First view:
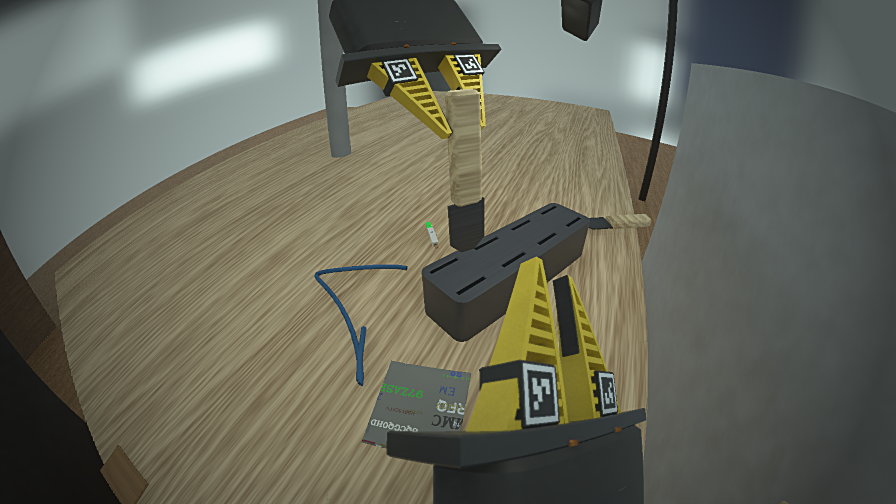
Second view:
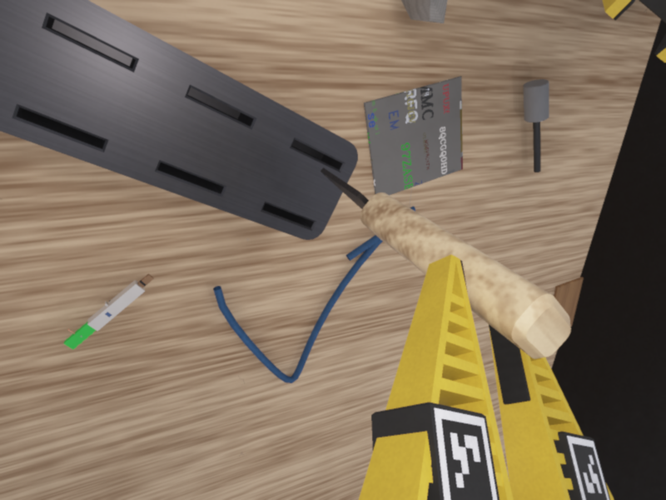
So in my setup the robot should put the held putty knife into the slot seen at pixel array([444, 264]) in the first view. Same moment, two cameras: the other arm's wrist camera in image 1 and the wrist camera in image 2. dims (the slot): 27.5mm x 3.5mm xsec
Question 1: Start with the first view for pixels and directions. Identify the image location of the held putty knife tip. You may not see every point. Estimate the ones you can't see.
(467, 250)
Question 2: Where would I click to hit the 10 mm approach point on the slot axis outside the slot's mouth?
(443, 254)
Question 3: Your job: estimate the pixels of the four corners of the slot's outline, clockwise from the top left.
(429, 271), (455, 257), (458, 259), (431, 273)
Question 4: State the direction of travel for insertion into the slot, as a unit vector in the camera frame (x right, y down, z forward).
[0.02, 0.81, 0.58]
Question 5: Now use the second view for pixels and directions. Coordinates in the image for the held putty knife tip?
(334, 182)
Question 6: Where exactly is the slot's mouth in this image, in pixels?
(289, 216)
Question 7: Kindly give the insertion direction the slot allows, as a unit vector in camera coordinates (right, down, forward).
[-0.42, -0.39, 0.82]
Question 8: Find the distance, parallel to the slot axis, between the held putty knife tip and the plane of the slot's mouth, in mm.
26.7 mm
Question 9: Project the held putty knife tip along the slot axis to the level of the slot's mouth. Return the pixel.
(309, 167)
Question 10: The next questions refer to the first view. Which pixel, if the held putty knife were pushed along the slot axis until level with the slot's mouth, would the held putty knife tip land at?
(466, 279)
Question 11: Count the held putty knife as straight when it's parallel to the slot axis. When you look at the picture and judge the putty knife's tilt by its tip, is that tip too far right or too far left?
The tip is too far right.
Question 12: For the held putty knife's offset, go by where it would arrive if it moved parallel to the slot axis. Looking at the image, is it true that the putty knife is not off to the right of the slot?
No
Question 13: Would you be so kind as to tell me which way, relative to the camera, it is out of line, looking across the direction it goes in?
Toward the camera
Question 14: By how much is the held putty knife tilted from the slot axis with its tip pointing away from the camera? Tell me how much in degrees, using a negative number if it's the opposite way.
-0.5
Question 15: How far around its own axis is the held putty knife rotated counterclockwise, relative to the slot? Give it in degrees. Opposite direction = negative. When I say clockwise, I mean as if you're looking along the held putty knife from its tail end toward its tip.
-15.1
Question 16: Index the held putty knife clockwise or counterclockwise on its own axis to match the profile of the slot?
Counterclockwise
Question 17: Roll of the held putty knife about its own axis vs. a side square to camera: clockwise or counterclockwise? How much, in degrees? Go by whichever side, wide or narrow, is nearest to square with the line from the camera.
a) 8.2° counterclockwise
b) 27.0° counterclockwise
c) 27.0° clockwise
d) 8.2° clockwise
b
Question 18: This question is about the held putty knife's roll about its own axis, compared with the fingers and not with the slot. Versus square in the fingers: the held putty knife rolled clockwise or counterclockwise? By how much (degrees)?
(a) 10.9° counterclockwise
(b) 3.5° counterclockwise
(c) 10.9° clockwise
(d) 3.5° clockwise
c
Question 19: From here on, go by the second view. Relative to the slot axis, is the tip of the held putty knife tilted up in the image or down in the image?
Up
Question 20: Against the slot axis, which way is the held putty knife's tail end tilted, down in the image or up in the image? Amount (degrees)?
2.2° down
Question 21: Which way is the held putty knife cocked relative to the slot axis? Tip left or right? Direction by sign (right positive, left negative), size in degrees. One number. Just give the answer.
-0.3
